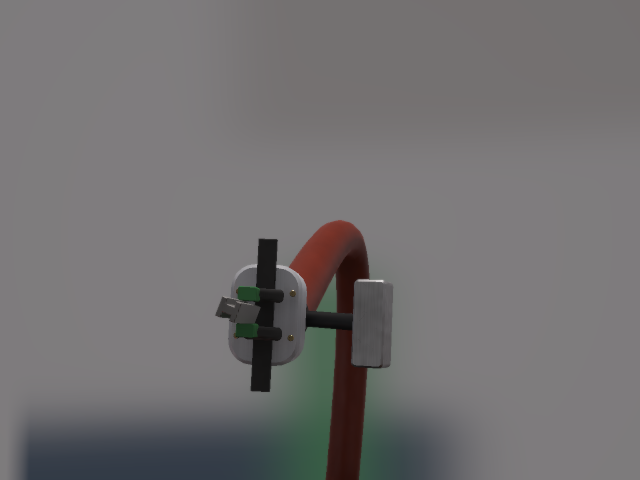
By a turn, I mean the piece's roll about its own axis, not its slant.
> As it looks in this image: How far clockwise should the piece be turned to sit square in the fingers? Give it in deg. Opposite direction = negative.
-18
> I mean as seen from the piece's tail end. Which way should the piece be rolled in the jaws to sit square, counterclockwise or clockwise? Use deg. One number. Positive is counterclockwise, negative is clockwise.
-18
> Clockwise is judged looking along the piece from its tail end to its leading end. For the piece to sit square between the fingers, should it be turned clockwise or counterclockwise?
clockwise
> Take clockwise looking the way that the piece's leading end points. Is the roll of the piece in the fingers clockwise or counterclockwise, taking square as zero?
counterclockwise
